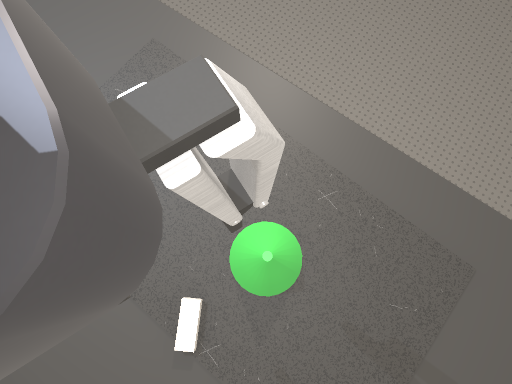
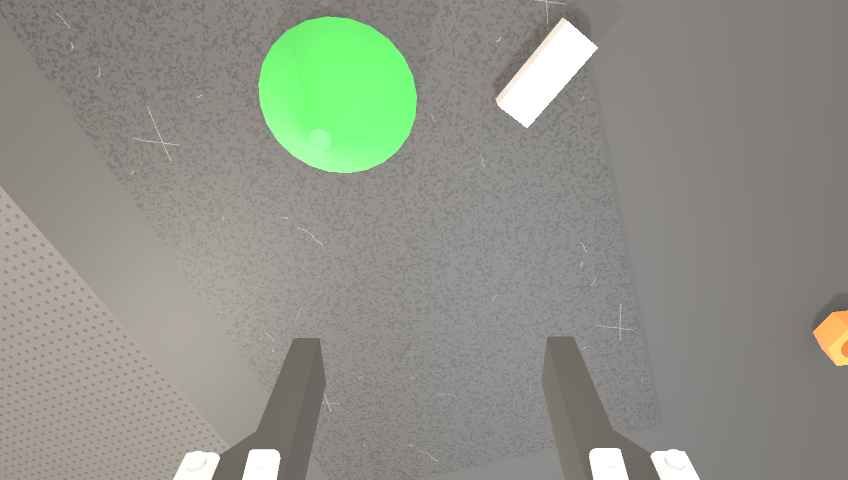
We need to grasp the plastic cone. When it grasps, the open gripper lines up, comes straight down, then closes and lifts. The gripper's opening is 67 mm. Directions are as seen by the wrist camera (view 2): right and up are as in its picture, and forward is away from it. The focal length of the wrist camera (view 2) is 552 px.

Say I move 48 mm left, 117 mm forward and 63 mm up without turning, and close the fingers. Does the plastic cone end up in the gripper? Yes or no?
No
